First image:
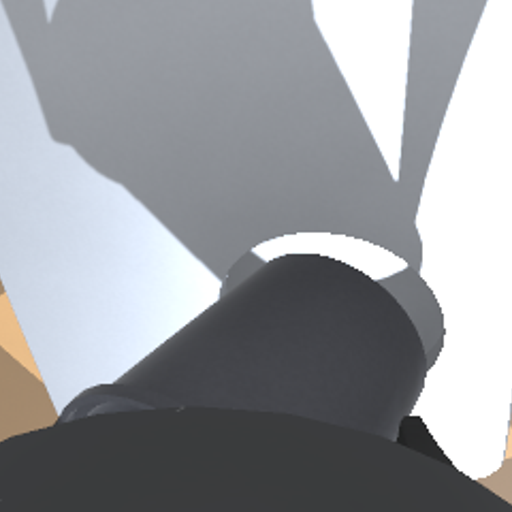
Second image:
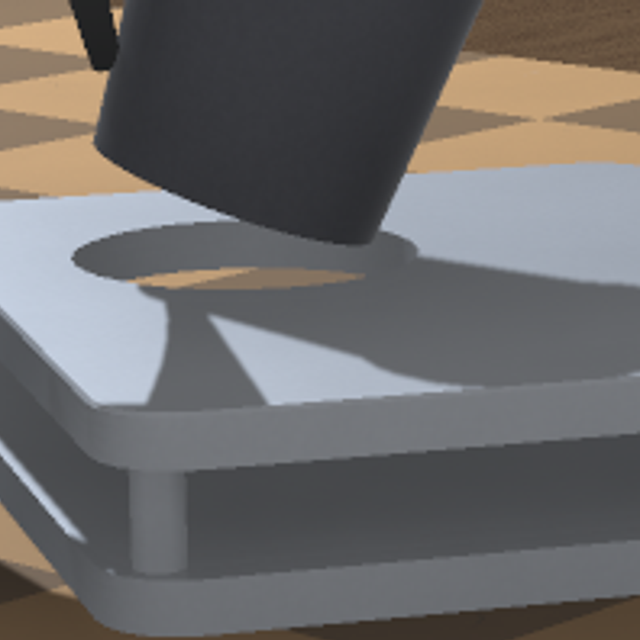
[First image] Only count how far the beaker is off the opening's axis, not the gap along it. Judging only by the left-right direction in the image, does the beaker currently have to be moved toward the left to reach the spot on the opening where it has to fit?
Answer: Yes

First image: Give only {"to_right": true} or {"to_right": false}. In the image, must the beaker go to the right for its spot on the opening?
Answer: {"to_right": false}

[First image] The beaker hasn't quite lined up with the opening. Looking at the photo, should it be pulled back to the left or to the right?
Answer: It should be pulled back to the left.

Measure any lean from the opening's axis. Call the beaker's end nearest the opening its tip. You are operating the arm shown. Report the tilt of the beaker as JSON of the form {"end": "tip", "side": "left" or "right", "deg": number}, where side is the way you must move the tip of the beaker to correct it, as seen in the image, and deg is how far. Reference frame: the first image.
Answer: {"end": "tip", "side": "left", "deg": 20}

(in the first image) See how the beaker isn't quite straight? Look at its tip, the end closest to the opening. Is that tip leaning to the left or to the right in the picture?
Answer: Right

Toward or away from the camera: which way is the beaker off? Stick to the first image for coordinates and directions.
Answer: Toward the camera

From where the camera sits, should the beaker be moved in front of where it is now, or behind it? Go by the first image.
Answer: behind

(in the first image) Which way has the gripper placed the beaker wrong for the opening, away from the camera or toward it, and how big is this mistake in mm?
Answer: Toward the camera, 4.1 mm.
